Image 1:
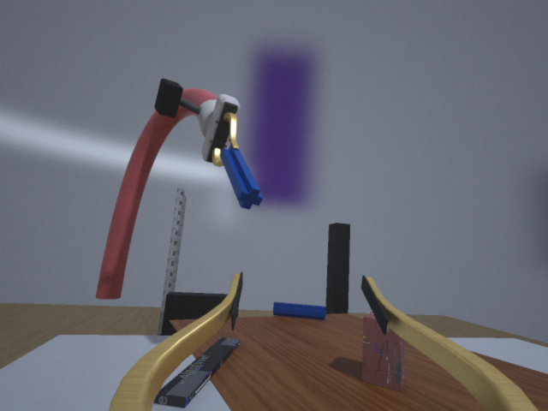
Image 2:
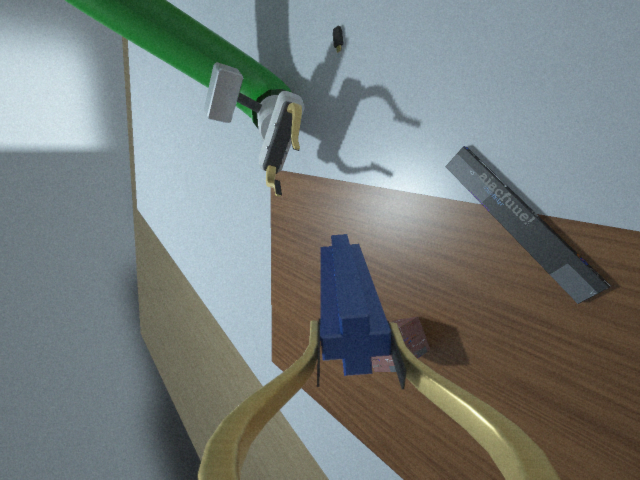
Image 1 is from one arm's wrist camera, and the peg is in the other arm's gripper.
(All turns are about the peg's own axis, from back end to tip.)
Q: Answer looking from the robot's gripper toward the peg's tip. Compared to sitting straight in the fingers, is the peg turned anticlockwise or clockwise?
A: Anticlockwise
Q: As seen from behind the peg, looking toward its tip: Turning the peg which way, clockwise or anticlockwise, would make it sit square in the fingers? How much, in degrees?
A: Clockwise, 6.8 degrees
